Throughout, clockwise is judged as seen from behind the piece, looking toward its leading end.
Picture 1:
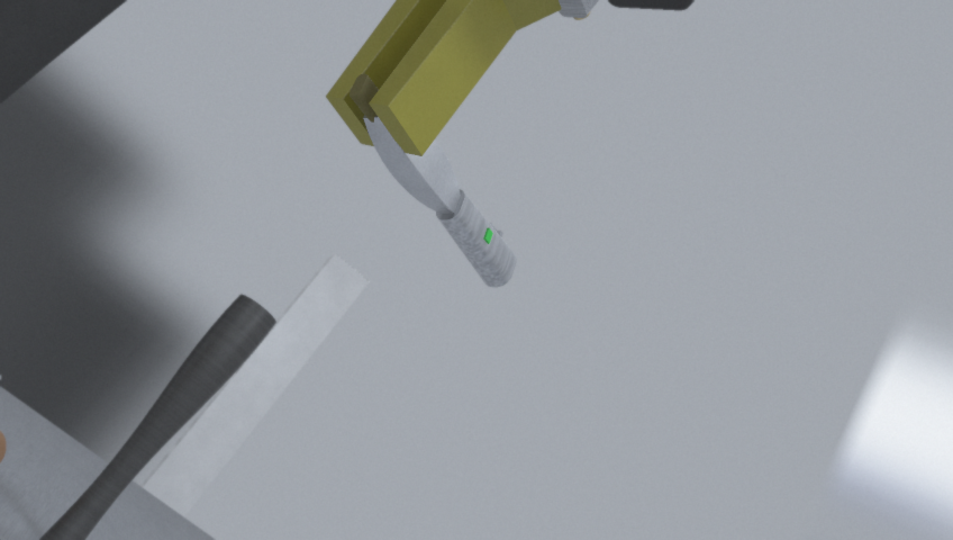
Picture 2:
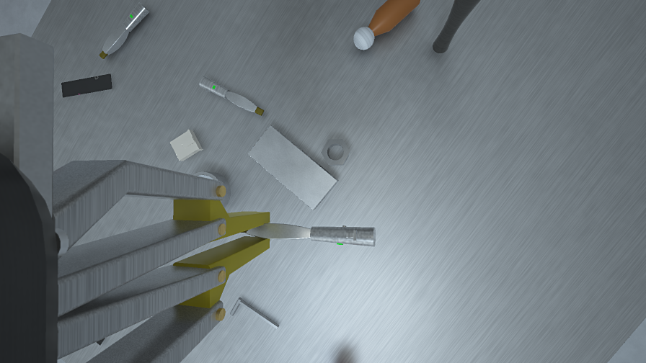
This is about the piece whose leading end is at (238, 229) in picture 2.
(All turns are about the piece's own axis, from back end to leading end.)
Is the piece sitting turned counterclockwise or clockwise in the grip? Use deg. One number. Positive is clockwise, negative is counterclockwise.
13
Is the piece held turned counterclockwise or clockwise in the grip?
clockwise
